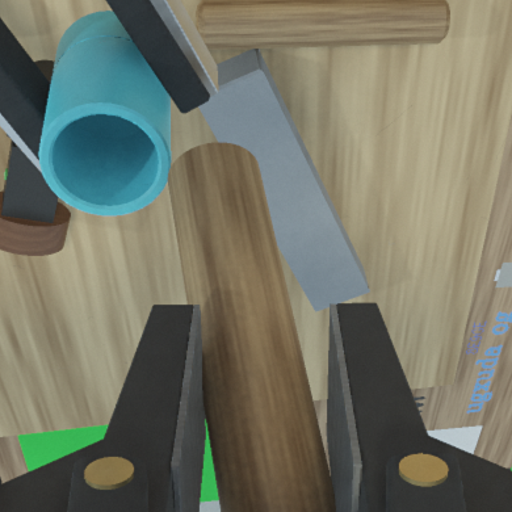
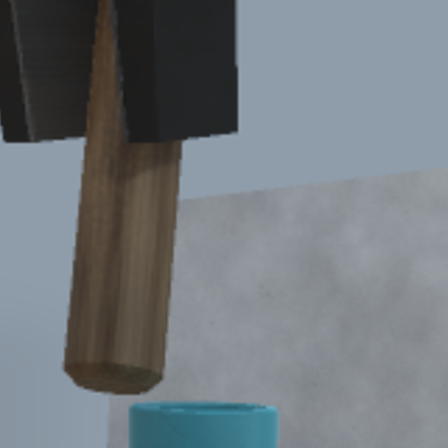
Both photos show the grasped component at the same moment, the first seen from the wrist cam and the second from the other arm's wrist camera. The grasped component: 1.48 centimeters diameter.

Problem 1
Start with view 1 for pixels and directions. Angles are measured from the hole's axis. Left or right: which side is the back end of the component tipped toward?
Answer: Right
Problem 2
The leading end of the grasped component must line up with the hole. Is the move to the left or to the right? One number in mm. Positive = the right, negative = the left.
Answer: -17.0
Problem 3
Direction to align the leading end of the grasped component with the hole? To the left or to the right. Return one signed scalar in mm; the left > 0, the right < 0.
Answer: 17.0
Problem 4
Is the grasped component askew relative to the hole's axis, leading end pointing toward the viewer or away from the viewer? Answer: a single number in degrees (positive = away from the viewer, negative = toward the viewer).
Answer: -14
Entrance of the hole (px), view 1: (105, 163)
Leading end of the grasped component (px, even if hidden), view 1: (212, 167)
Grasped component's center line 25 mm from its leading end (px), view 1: (236, 291)
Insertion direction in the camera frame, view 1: [-0.08, -0.69, 0.72]
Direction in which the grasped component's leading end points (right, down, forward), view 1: [-0.18, -0.84, 0.52]
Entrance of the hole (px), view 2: (204, 405)
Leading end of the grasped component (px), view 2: (112, 386)
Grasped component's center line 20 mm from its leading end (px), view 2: (123, 259)
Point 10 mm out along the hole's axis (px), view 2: (205, 335)
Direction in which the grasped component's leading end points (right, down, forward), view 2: [-0.05, 0.99, -0.16]
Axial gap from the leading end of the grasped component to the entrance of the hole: 2.0 mm
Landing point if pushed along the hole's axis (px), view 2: (112, 399)
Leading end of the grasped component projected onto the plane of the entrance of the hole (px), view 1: (211, 160)
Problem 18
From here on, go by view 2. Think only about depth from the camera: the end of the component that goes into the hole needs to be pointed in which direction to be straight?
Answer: Away from the camera
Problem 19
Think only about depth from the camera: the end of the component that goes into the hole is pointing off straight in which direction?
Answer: Toward the camera
